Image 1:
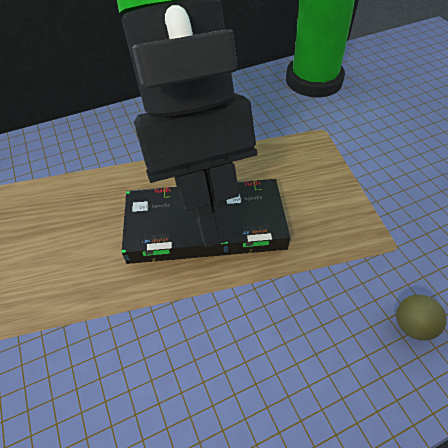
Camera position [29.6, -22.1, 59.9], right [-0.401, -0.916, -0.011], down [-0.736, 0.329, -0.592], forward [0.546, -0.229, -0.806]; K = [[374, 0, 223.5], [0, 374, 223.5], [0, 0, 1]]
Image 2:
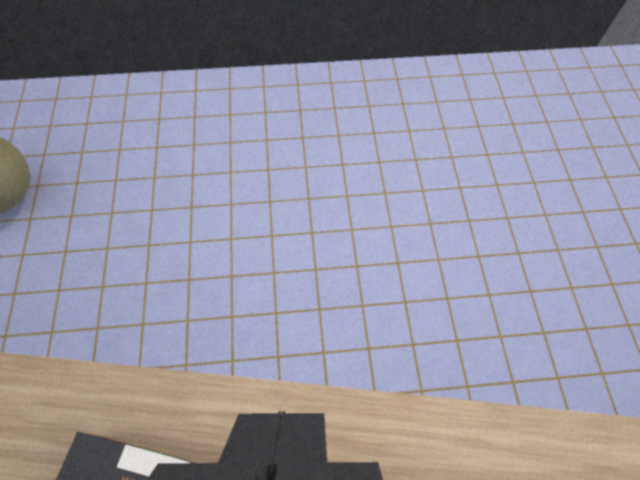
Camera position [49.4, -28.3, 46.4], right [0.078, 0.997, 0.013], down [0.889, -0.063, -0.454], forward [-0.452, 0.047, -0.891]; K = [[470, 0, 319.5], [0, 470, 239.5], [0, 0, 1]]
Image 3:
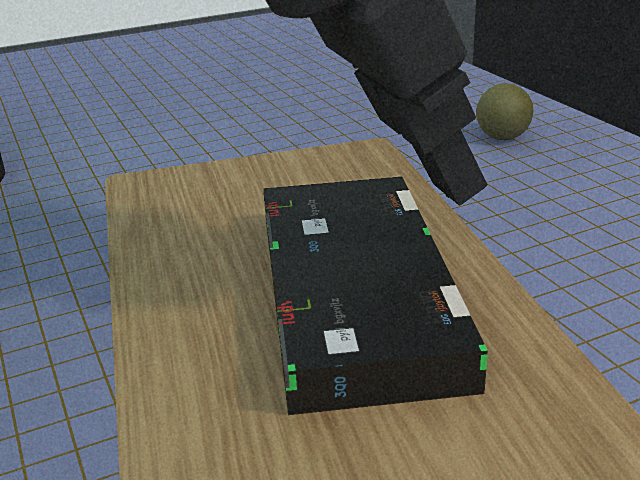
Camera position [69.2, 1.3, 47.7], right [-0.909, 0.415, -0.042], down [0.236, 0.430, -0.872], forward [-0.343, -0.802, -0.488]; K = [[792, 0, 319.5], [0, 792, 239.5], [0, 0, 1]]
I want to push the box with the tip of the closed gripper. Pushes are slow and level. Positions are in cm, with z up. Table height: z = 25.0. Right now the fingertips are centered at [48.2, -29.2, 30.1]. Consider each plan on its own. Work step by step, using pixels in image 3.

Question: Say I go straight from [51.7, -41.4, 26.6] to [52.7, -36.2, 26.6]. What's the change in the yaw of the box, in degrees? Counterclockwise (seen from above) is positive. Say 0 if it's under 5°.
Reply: Center of mass: [355, 274]
Path: [306, 176] to [325, 212]
The line of the push goes through the center of mass.
That leaves almost no lever to turn it.
Answer: 0

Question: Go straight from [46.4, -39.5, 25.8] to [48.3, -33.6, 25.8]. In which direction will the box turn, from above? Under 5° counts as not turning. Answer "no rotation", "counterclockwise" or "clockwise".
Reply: Center of mass: [355, 274]
Path: [393, 182] to [414, 226]
Looking along the push, its line passes 4.2 cm left of the center of mass.
Pushing on the left turns it clockwise.
Answer: clockwise

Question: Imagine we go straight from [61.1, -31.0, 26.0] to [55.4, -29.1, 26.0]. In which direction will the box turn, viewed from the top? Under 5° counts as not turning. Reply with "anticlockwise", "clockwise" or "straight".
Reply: Center of mass: [355, 274]
Path: [217, 303] to [336, 291]
Looking along the push, its line passes 1.2 cm right of the center of mass.
Pushing on the right turns it counterclockwise.
Answer: anticlockwise

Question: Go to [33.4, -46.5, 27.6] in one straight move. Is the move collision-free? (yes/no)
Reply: Path of the gripper's tip: [461, 187] to [497, 90]
Height above the table: 5.1 cm to 2.6 cm
After 17.5 cm, a finger hits the ball at [490, 96].
Answer: no

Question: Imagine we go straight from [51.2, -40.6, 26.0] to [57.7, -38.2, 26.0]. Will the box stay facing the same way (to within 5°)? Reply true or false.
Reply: Center of mass: [355, 274]
Path: [319, 188] to [234, 228]
Looking along the push, its line passes 9.0 cm right of the center of mass.
Pushing on the right turns it counterclockwise.
Answer: false
